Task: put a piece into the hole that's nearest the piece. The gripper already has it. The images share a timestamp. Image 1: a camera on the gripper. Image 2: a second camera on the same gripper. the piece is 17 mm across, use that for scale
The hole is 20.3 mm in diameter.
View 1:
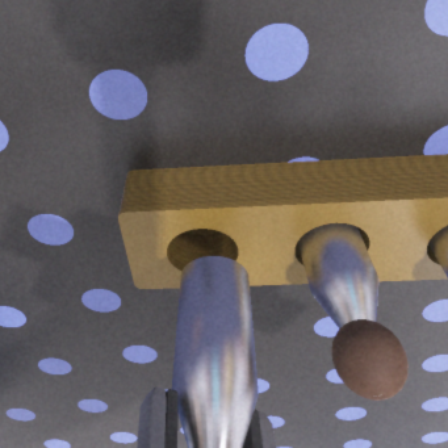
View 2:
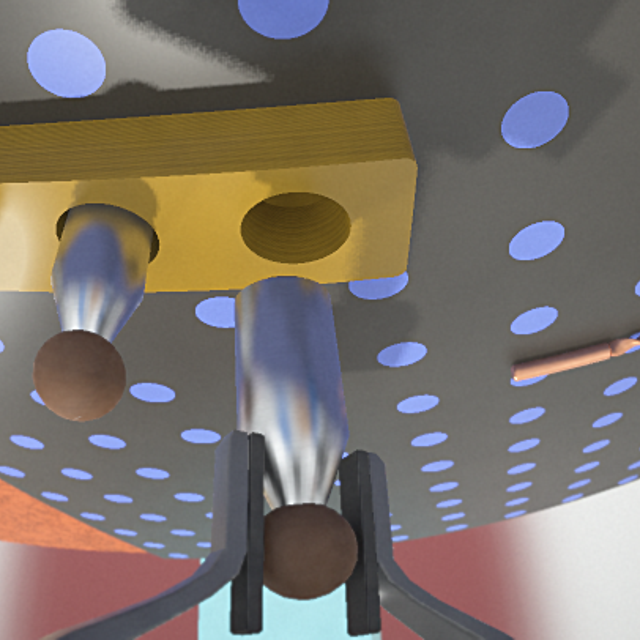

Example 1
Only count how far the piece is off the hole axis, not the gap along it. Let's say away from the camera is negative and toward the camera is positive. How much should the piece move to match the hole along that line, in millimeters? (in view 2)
+5.7 mm

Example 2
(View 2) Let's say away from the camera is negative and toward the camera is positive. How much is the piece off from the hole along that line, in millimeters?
-5.7 mm

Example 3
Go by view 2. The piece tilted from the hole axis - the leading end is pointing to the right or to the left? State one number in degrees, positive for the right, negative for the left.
-2.2

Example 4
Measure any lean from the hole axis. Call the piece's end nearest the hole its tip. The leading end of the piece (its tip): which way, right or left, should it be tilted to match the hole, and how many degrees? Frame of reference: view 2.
Right, 2.2°

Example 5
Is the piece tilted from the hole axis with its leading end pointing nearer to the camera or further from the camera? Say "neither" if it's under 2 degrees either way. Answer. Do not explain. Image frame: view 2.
neither
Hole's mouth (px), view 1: [202, 253]
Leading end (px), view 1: [214, 277]
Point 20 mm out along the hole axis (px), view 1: [203, 321]
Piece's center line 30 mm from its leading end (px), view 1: [214, 412]
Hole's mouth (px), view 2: [295, 230]
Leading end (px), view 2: [282, 301]
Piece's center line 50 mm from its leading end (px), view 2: [306, 586]
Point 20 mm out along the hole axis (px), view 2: [301, 322]
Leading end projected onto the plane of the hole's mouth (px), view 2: [280, 250]
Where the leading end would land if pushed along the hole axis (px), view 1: [213, 239]

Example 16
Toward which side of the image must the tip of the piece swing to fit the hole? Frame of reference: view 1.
Left

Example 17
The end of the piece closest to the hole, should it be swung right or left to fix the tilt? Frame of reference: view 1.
It should be swung left.
